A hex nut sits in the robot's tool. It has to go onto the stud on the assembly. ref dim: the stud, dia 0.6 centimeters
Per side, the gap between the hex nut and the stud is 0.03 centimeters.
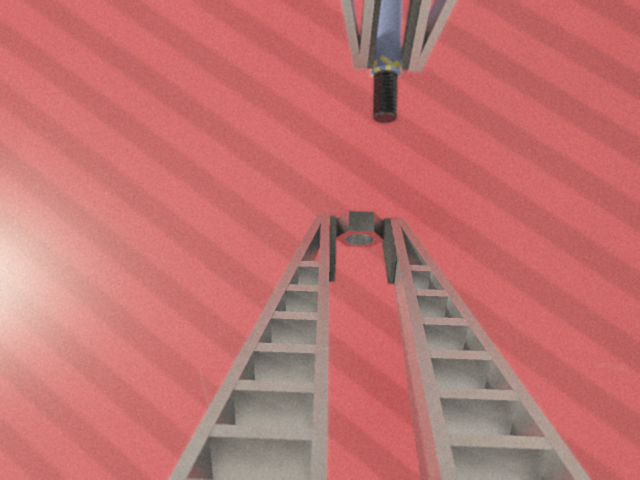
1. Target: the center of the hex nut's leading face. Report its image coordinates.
(359, 218)

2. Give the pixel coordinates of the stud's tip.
(384, 118)

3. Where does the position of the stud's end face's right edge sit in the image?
(397, 118)

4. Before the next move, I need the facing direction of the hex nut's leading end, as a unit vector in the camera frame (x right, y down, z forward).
[0.04, -0.93, 0.37]

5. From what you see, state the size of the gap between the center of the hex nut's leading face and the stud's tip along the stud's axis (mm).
24 mm

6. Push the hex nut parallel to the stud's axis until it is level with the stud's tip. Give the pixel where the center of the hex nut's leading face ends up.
(362, 121)

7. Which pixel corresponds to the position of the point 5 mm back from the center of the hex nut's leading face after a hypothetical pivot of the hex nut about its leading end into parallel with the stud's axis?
(359, 240)

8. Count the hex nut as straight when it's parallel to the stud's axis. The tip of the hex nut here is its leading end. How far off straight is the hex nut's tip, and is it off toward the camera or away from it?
9.4°, away from the camera

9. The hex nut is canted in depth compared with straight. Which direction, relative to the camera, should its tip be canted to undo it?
Toward the camera

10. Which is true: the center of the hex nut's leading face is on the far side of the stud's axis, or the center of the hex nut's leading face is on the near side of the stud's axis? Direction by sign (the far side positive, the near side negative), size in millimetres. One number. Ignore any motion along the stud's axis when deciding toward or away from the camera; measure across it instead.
+2

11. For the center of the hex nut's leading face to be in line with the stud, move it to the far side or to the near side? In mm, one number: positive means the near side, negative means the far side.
+2

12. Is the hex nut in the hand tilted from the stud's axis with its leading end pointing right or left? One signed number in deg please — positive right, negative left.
-0.5

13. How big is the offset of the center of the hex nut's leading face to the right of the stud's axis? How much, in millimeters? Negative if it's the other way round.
-5

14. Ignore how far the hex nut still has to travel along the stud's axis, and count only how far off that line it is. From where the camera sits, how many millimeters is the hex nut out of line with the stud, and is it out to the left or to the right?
5 mm, to the left
